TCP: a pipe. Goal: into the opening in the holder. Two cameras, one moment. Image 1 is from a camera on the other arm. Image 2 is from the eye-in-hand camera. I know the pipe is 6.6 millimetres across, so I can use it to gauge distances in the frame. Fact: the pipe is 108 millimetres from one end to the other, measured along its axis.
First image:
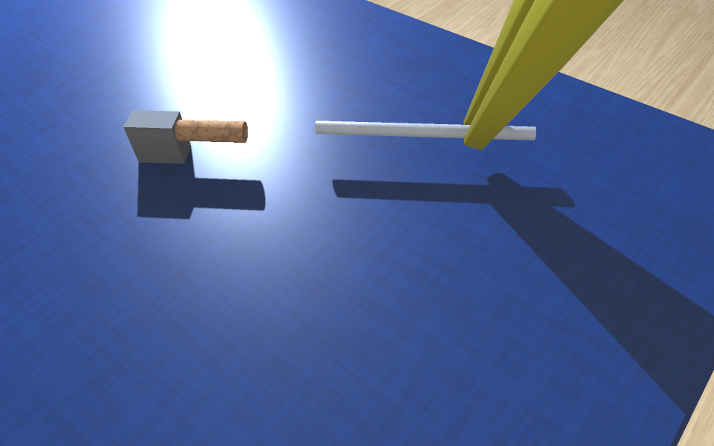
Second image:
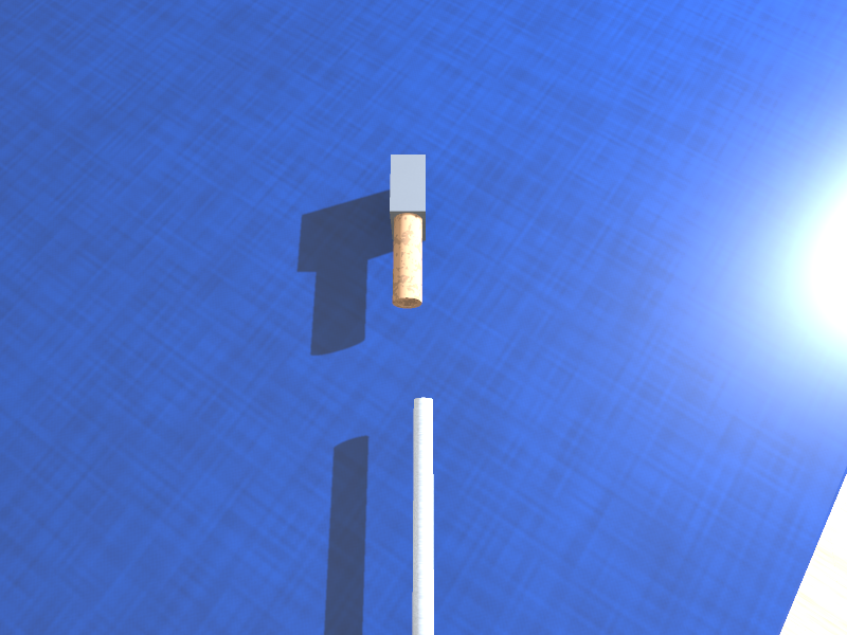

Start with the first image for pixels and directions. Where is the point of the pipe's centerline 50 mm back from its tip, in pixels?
(415, 130)
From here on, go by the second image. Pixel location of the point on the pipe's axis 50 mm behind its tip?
(423, 556)
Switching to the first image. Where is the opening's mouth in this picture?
(245, 132)
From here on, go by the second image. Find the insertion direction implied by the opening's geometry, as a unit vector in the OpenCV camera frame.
[0.00, -0.94, 0.35]
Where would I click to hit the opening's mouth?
(407, 303)
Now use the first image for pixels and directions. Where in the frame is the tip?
(316, 127)
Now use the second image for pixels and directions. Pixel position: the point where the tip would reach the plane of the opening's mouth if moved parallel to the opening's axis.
(423, 303)
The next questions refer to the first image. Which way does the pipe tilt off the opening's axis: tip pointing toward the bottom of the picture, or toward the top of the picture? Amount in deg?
0°
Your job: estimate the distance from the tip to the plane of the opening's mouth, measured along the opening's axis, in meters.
0.035 m
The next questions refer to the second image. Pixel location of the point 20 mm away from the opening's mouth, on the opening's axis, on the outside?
(406, 356)
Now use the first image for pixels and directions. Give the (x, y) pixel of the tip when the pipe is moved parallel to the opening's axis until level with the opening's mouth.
(247, 125)
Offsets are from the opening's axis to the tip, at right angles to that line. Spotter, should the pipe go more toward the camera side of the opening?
Yes
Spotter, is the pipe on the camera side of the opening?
No
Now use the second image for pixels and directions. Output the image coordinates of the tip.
(423, 399)
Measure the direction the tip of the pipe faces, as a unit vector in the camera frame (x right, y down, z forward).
[0.00, -0.94, 0.35]
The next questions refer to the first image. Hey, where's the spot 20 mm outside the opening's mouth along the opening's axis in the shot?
(284, 133)
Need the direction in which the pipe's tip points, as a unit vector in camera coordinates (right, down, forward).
[-0.99, -0.05, 0.10]
